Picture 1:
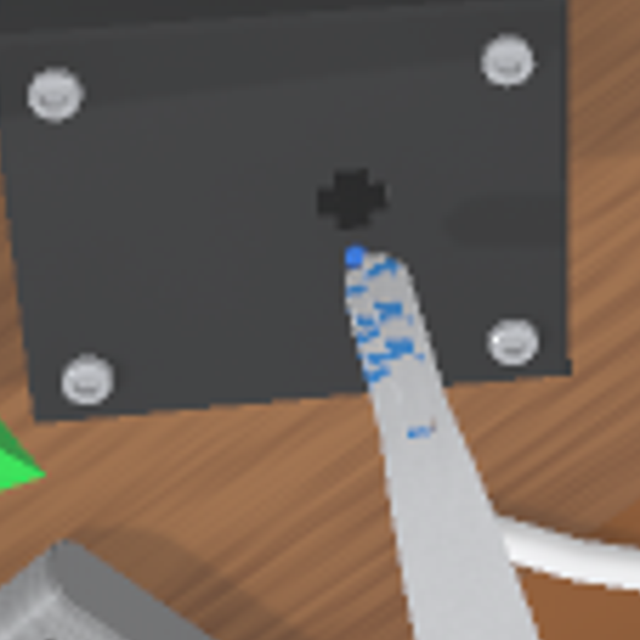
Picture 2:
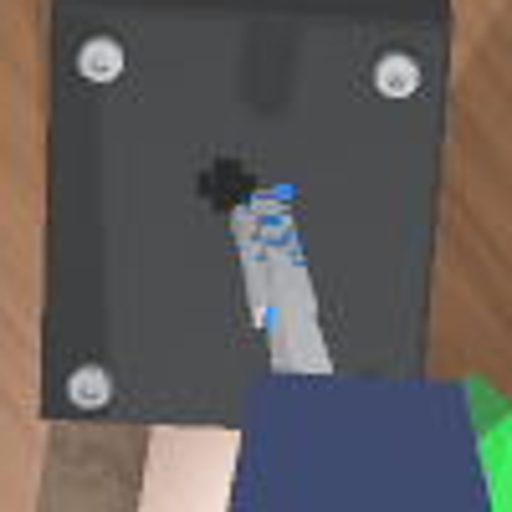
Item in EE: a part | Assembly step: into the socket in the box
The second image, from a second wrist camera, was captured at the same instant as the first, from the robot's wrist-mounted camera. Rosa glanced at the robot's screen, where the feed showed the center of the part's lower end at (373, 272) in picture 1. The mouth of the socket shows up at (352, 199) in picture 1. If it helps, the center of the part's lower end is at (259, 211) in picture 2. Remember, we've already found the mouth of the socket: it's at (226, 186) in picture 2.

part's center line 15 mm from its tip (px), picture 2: (279, 290)
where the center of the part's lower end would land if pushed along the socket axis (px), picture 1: (370, 231)
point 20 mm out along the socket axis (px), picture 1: (361, 347)
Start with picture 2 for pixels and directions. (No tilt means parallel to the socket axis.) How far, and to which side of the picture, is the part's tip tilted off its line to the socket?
8° to the left
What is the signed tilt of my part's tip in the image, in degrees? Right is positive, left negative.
-8°
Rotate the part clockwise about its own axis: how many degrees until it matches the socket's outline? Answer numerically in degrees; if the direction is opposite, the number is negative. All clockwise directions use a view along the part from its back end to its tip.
0
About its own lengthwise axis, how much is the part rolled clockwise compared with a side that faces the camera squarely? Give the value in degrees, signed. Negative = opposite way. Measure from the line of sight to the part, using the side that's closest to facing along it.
16
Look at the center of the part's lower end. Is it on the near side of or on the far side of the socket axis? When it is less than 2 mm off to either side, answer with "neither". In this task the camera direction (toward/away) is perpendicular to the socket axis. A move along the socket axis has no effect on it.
neither
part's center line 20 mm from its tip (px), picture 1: (424, 455)
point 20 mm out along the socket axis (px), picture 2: (216, 317)
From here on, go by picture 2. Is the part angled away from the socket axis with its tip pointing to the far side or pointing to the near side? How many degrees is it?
9° to the far side
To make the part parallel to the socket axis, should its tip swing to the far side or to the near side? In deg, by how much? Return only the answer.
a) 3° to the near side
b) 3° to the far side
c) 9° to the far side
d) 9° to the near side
d
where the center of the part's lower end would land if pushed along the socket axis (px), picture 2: (260, 175)
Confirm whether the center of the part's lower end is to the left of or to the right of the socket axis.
right
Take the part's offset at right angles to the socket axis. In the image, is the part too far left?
No
